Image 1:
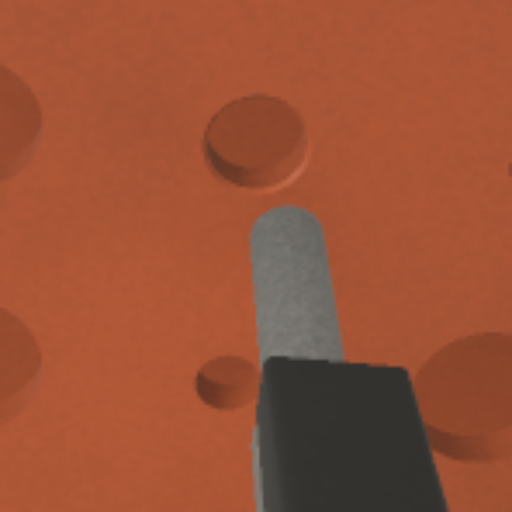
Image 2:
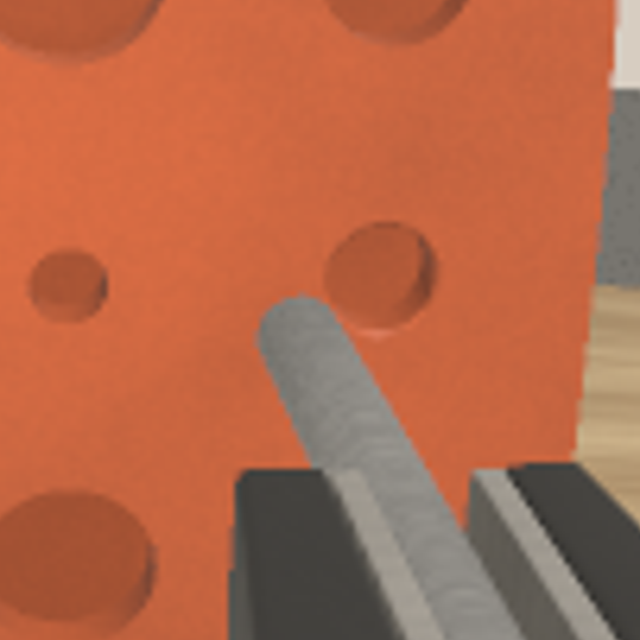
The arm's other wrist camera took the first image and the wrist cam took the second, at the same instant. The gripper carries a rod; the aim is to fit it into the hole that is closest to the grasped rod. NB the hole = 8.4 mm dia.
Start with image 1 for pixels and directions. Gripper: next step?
Move the rod 1.3 mm left and 7.4 mm to the near side. Then guide it straight in.
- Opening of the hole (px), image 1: (257, 145)
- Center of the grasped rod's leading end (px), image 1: (287, 238)
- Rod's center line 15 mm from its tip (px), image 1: (299, 335)
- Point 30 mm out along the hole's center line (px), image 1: (283, 338)
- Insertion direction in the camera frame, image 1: [-0.06, -0.46, 0.88]
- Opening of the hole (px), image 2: (382, 280)
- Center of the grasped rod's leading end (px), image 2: (298, 336)
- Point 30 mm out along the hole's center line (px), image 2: (499, 447)
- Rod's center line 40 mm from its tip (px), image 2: (434, 600)
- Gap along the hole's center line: 3.1 mm
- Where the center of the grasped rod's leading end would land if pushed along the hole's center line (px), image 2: (290, 321)
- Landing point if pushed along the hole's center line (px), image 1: (284, 221)
